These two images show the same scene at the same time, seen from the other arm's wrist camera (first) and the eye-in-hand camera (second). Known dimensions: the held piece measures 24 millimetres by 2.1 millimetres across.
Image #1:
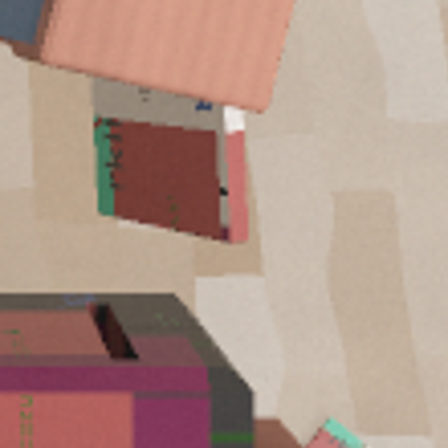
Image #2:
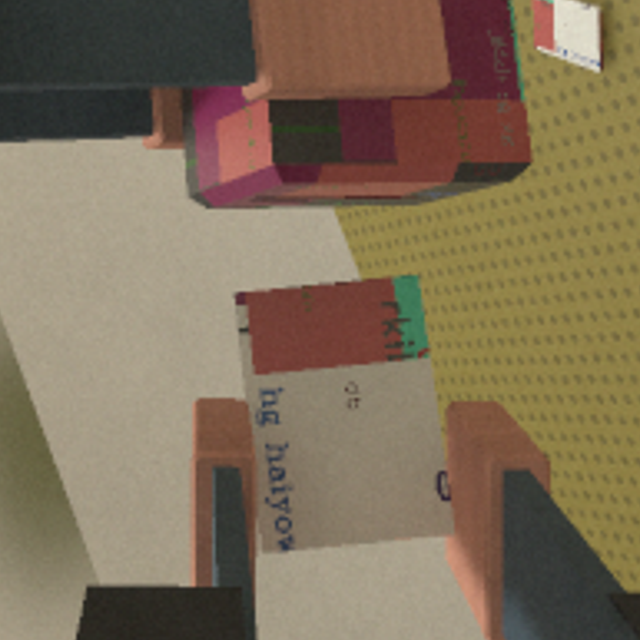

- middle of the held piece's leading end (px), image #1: [168, 227]
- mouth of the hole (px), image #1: [110, 330]
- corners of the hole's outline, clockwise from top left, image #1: [84, 303], [108, 303], [140, 360], [112, 360]
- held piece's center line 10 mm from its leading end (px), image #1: [164, 128]
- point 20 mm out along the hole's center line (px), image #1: [111, 133]
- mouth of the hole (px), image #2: [338, 197]
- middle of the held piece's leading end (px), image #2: [325, 284]
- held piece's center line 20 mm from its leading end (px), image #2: [345, 443]
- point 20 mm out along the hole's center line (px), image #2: [353, 357]
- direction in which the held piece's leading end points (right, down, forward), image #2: [-0.09, -0.96, 0.28]
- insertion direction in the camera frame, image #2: [-0.06, -0.97, 0.24]
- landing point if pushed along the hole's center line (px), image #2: [318, 204]
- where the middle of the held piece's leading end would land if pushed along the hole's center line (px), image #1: [168, 329]
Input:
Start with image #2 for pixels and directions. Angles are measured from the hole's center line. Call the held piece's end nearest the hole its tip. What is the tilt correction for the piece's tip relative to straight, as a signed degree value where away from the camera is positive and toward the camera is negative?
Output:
-2°
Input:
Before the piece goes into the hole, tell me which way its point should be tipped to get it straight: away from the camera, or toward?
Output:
Toward
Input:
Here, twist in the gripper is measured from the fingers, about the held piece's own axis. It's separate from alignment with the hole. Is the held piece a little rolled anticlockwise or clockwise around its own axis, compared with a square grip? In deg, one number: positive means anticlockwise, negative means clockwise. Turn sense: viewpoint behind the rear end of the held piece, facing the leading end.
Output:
3
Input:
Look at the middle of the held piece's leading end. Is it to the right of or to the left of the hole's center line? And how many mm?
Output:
2.7 mm left
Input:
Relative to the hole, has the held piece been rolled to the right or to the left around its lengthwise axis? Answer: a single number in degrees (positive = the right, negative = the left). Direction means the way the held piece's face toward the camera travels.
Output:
-25
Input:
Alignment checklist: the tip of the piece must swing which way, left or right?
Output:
right
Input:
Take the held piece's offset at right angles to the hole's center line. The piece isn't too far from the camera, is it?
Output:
Yes, it is.
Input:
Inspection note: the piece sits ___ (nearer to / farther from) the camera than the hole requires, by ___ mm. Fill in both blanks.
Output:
Farther from, 5.3 mm
